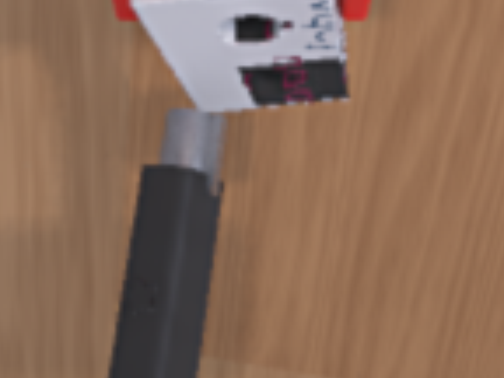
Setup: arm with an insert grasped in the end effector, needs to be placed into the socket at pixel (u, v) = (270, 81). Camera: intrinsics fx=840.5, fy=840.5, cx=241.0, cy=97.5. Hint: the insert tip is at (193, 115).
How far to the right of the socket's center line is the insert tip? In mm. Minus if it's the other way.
-12.2
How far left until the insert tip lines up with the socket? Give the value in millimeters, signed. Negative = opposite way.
-12.2
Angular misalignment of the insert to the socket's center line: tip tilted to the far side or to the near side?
Near side
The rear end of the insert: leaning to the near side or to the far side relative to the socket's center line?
Far side
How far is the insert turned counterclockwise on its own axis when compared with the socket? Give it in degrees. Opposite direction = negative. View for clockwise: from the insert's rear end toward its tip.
12
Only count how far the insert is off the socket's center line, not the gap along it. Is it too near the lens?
No
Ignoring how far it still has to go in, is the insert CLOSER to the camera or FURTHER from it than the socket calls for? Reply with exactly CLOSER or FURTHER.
FURTHER
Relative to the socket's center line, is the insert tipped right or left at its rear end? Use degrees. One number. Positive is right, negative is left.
-9
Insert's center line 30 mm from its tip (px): (164, 309)
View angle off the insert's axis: 77°
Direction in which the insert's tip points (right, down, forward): [0.13, -0.96, 0.25]
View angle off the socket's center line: 66°
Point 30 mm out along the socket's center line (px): (279, 276)
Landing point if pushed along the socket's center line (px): (192, 94)
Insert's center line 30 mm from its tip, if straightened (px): (194, 308)
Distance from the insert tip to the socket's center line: 13.0 mm
